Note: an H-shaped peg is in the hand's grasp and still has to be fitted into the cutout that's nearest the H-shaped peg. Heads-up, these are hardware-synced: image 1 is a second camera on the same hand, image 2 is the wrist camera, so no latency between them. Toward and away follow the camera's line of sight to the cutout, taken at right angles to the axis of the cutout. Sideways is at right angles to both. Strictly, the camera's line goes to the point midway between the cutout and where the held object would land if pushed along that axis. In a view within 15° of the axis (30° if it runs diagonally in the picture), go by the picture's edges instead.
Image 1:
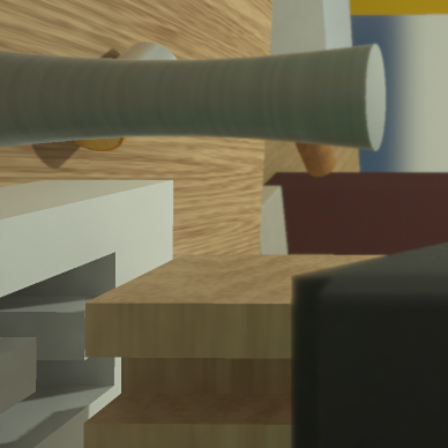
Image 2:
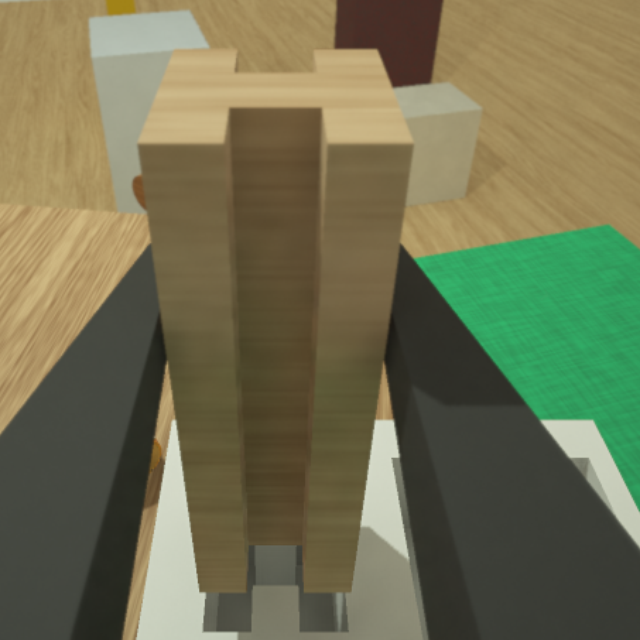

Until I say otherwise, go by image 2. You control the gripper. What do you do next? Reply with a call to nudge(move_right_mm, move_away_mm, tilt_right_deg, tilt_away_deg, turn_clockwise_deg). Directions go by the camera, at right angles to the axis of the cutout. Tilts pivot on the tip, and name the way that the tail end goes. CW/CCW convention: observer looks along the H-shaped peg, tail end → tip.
nudge(0.1, 0.1, 0, 0, 0)
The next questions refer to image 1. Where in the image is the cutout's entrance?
(61, 349)
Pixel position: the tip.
(140, 349)
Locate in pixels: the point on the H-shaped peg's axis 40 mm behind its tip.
(282, 350)
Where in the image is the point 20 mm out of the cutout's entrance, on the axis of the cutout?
(132, 349)
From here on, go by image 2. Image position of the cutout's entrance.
(275, 557)
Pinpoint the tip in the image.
(275, 519)
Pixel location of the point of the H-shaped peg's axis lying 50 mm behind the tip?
(275, 411)
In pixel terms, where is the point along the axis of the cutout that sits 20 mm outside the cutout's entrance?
(275, 523)
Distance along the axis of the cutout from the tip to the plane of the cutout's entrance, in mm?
22.4 mm
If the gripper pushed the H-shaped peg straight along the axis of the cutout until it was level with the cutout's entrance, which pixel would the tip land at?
(275, 558)
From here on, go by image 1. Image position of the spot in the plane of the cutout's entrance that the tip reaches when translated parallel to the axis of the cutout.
(61, 349)
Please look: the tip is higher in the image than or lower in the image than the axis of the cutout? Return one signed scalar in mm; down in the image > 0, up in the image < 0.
0.0
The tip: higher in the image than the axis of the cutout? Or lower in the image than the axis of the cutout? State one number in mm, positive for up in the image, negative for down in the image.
0.0
